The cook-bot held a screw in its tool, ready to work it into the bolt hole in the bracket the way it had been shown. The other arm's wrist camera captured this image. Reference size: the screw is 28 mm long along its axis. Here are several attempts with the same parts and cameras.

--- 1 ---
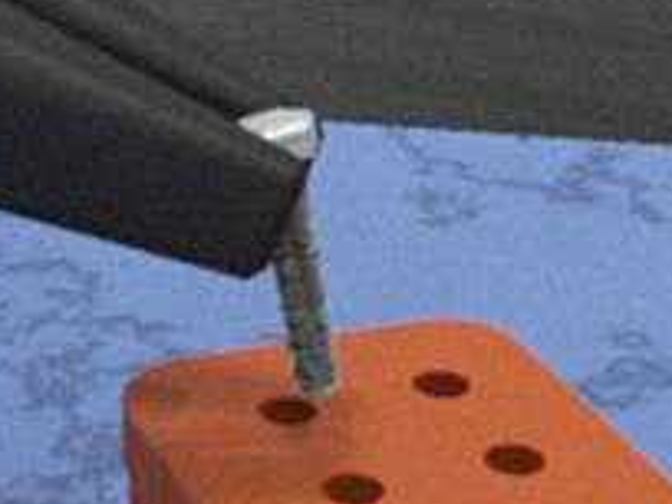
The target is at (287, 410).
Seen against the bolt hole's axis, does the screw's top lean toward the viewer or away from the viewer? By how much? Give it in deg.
5.8° away
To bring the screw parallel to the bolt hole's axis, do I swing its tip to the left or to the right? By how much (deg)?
12.2° left
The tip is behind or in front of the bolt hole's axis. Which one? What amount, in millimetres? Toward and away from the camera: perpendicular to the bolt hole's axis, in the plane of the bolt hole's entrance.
3 mm in front
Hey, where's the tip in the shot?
(318, 387)
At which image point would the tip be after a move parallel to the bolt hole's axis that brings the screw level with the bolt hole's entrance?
(315, 427)

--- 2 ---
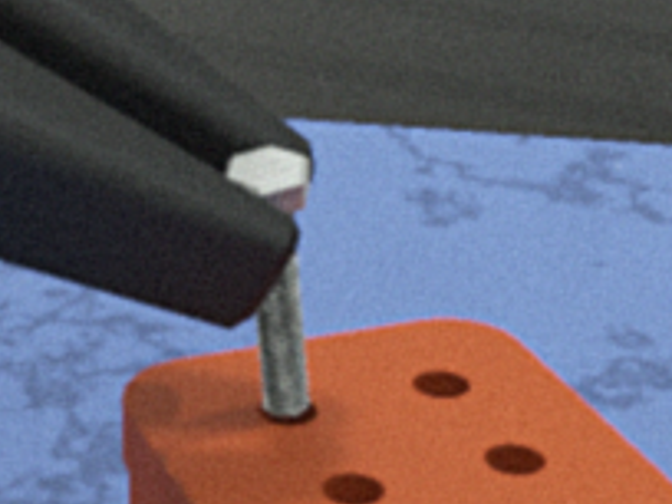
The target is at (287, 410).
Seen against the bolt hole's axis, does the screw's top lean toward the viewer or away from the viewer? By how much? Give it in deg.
6.9° toward
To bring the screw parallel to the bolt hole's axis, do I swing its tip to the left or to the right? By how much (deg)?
6.4° left
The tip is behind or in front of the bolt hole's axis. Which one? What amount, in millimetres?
0 mm
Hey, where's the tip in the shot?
(286, 403)
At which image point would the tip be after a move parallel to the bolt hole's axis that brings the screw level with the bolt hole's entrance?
(286, 409)

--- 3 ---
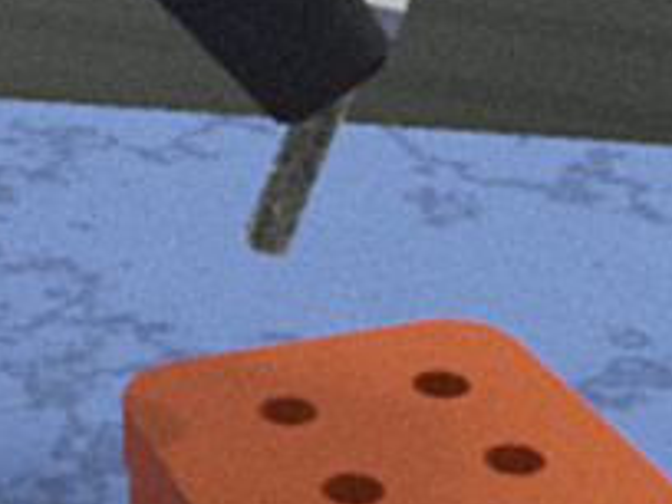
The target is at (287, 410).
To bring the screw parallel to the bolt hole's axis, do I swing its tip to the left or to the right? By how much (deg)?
18.3° right
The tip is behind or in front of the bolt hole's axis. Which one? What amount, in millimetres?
0 mm
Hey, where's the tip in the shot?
(264, 245)
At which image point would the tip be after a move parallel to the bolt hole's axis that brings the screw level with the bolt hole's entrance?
(257, 411)

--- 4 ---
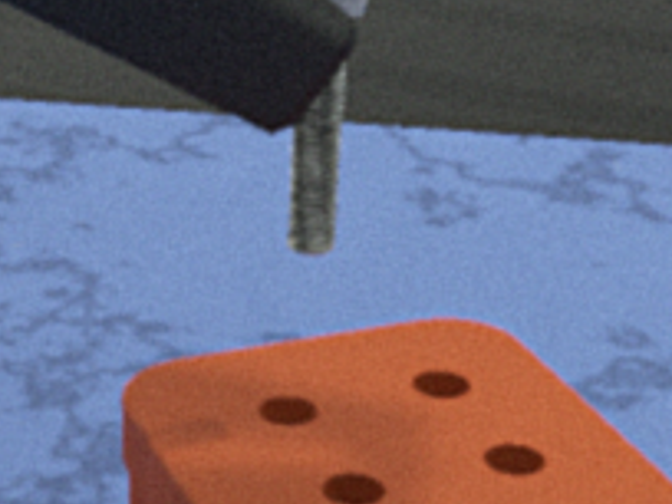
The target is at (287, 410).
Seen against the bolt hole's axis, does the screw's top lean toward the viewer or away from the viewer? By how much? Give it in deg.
2.1° toward
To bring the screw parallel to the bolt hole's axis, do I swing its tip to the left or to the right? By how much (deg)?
0.1° left
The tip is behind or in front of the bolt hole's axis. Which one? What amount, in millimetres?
0 mm
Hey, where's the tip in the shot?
(310, 245)
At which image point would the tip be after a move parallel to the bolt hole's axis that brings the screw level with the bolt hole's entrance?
(302, 412)

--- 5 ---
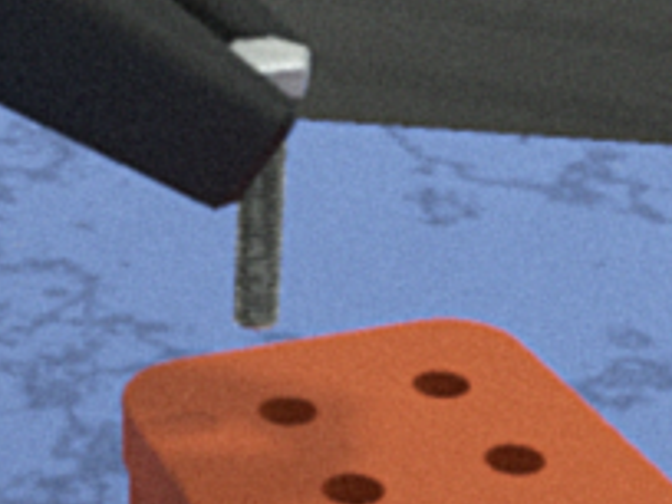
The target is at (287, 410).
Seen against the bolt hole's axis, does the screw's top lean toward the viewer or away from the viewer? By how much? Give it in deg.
0.9° away
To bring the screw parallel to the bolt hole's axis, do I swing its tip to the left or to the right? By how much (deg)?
0.2° right
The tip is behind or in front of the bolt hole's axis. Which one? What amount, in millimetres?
1 mm in front
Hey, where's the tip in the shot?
(255, 320)
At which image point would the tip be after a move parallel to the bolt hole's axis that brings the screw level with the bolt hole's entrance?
(252, 412)

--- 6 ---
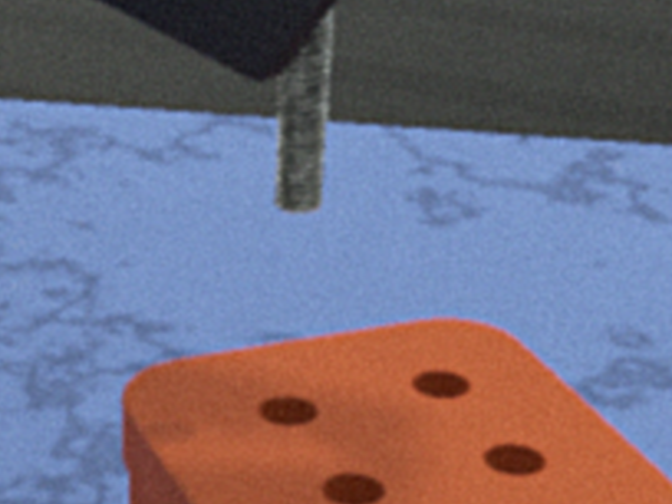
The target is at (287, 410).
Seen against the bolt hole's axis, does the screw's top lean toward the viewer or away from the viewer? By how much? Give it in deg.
0.0°
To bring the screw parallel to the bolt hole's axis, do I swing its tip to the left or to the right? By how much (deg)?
0.0°
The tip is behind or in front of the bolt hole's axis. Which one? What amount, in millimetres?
0 mm
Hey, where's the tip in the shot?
(297, 205)
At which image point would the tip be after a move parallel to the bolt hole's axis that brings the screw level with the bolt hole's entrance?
(287, 410)

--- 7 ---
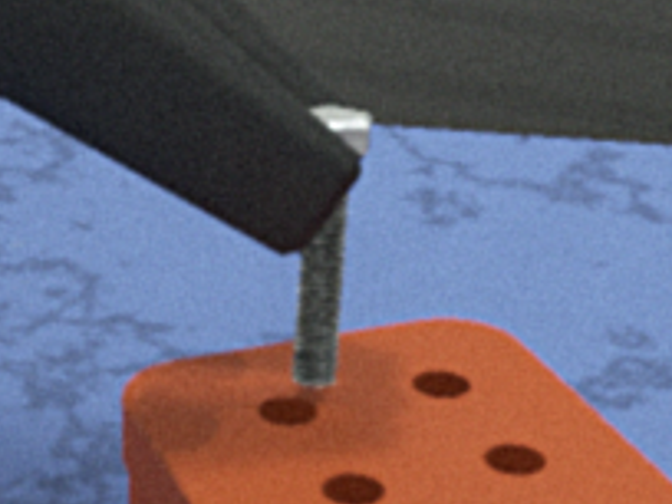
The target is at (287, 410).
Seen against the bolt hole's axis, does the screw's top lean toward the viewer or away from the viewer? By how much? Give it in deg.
10.0° away
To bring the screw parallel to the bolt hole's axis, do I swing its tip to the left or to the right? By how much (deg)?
0.8° right
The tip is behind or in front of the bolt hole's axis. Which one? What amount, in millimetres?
4 mm behind
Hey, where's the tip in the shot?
(313, 380)
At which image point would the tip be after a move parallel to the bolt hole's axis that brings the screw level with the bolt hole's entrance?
(312, 394)

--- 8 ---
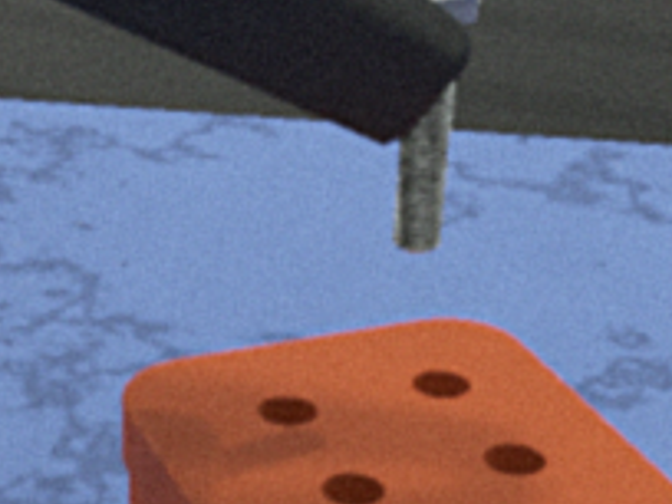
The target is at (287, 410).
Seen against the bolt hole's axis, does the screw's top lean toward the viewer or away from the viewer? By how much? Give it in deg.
7.7° toward
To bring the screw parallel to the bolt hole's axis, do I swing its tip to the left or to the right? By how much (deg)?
0.6° left
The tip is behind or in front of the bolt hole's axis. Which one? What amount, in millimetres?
1 mm in front
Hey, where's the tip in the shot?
(416, 241)
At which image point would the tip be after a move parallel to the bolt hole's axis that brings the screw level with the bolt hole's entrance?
(401, 420)
